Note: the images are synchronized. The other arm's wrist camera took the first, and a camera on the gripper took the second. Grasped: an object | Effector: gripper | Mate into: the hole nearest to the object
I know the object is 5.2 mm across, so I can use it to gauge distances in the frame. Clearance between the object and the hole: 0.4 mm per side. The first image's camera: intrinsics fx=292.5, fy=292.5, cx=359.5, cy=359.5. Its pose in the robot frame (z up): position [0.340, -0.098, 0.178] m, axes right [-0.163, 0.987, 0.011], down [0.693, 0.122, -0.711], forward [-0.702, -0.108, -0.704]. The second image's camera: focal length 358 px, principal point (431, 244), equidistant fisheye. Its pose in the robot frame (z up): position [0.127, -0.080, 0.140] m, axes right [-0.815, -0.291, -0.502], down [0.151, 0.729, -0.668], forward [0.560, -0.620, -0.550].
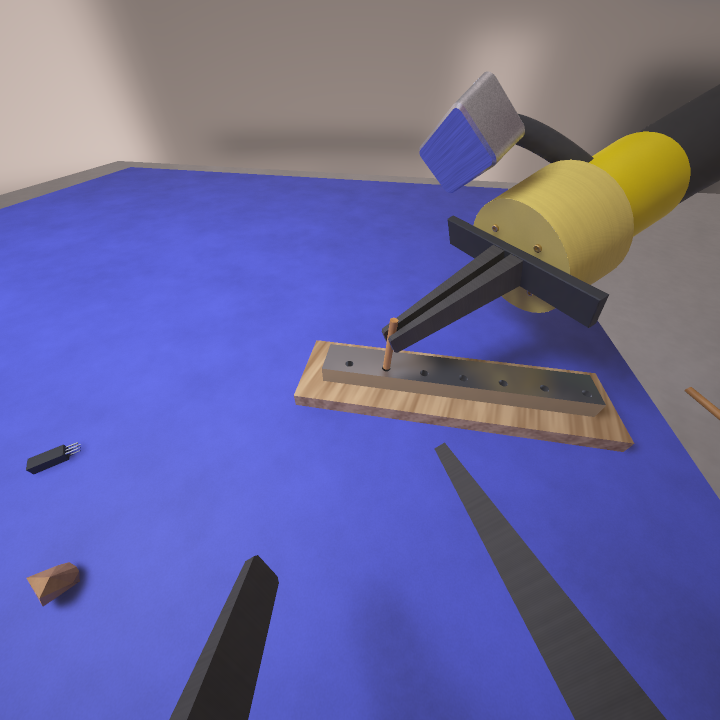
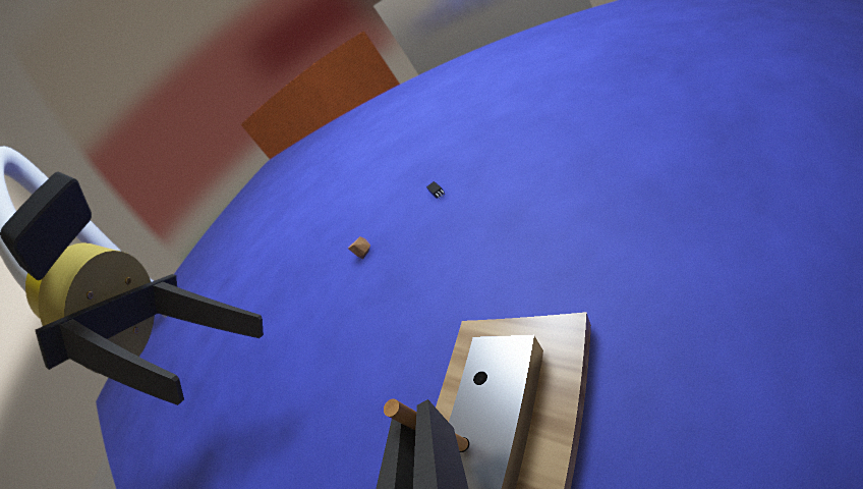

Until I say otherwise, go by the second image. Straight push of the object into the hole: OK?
Yes. It's lined up and straight, so guide it straight in.
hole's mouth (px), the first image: (386, 368)
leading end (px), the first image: (386, 366)
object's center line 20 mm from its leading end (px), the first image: (389, 346)
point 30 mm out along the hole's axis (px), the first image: (389, 336)
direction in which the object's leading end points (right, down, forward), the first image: [-0.05, 0.71, 0.70]
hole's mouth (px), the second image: (462, 444)
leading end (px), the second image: (461, 444)
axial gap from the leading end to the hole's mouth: 1 mm
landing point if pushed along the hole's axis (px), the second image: (462, 445)
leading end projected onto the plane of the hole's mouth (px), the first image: (386, 368)
